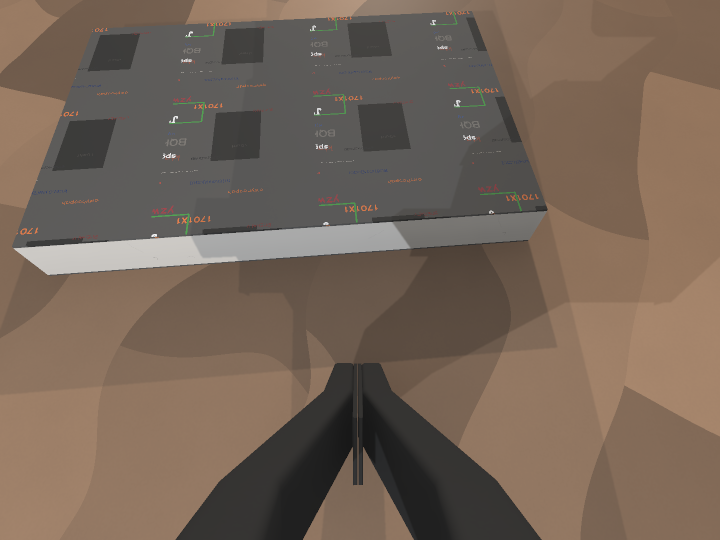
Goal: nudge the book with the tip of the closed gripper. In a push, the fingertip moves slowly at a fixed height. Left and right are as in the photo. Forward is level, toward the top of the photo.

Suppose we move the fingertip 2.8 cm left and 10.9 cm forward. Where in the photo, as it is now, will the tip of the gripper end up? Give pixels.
(297, 147)

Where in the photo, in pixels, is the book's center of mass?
(290, 124)

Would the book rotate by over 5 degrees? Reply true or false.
false
